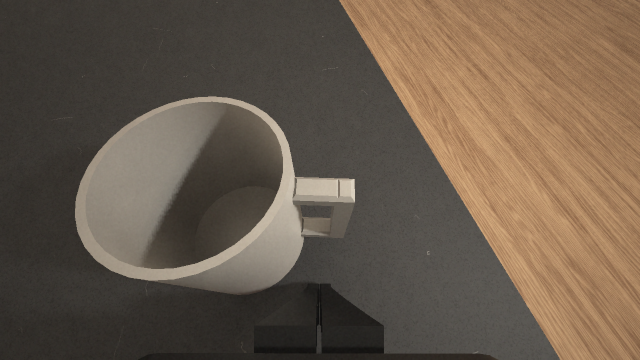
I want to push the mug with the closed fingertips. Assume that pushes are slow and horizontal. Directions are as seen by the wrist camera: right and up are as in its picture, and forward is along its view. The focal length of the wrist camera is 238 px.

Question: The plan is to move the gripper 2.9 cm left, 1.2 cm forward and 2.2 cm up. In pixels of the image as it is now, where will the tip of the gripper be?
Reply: [278, 253]

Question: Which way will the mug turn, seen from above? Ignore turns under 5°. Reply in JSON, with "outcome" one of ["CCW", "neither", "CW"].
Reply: {"outcome": "neither"}
